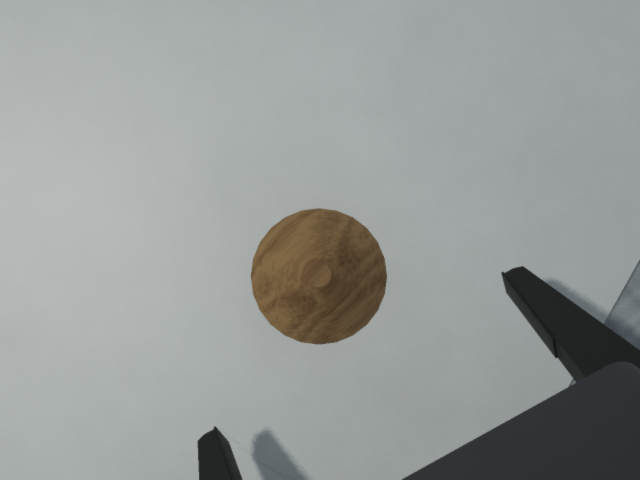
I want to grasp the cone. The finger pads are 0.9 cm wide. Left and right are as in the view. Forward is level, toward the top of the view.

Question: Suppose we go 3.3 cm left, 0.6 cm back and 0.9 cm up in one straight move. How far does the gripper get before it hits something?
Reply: All the way
